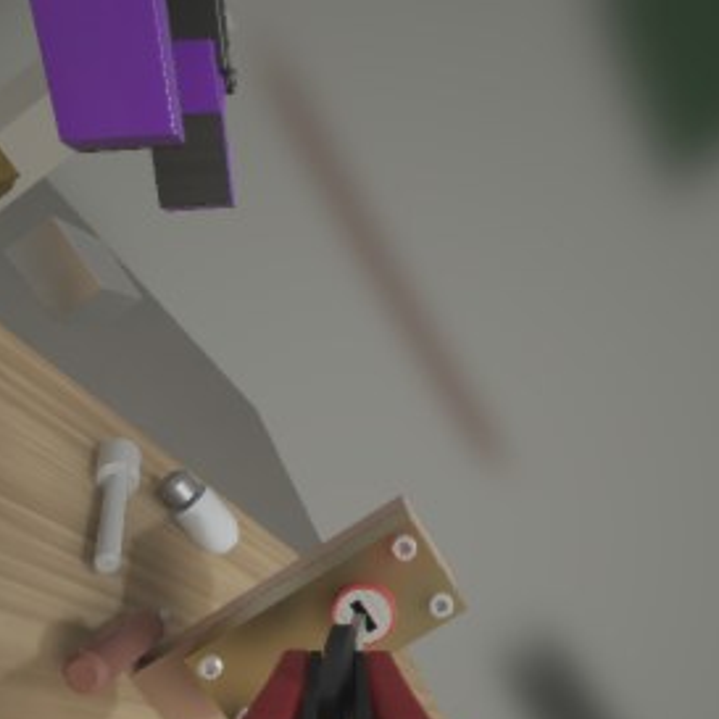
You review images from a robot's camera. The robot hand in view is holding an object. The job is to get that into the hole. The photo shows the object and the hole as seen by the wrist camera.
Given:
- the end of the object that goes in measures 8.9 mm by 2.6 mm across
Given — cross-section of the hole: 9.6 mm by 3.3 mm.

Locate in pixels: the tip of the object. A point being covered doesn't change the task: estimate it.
(360, 626)
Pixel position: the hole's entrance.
(363, 616)
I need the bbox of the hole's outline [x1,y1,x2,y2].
[348, 598, 378, 633]
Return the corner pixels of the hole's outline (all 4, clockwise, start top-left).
(348, 604), (359, 598), (378, 627), (368, 633)
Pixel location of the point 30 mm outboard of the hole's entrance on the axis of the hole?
(362, 660)
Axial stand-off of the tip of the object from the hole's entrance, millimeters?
11.4 mm
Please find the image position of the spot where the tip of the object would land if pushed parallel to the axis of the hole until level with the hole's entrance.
(360, 611)
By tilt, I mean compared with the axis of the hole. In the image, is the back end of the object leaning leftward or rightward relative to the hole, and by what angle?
Leftward, 6°
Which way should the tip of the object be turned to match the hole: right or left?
Left
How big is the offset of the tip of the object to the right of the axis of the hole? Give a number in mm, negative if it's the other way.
-0.8
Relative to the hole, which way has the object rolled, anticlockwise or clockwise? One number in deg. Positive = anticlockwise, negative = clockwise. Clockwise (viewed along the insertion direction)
-33
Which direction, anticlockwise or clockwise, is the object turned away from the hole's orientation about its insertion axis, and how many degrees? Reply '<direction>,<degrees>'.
clockwise,33
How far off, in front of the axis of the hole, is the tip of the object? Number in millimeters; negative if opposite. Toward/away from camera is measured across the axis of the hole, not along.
1.3
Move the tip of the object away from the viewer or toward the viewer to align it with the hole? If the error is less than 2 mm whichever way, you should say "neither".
neither
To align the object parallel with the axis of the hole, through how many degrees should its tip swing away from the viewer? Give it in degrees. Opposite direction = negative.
4
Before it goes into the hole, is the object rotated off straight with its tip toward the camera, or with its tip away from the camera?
It's rotated with its tip toward the camera.
